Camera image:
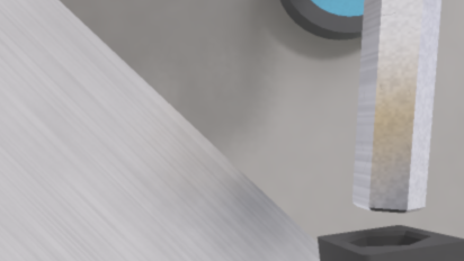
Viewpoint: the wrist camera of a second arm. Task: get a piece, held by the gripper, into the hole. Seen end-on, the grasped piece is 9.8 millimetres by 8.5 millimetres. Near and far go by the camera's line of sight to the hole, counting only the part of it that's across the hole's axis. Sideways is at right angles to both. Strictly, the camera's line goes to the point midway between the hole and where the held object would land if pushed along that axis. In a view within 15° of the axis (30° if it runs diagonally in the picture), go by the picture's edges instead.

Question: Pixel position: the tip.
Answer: (387, 208)
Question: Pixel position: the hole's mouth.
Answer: (384, 238)
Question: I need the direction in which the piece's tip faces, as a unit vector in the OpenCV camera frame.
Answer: [-0.01, 0.99, 0.13]
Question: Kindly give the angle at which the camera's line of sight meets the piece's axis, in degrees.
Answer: 81
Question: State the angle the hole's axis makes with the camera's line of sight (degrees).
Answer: 78
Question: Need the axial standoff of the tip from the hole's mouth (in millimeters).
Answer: 4
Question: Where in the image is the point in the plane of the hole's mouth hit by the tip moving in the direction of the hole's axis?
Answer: (389, 232)
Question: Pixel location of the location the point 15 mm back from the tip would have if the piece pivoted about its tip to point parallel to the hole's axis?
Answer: (377, 107)
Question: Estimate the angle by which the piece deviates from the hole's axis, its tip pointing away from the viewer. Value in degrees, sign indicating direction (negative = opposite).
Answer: 1
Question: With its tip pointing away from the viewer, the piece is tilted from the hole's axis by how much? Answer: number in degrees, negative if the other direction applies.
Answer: 1
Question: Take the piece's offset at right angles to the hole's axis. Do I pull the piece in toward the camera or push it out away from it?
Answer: Pull it in toward the camera, 4 mm.
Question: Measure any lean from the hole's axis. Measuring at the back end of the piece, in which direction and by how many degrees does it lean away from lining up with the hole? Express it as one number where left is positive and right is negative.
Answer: -9°
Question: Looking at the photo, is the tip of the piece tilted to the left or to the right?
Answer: To the left.
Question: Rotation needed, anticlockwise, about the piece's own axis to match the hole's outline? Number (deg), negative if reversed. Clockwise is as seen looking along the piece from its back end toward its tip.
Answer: 0
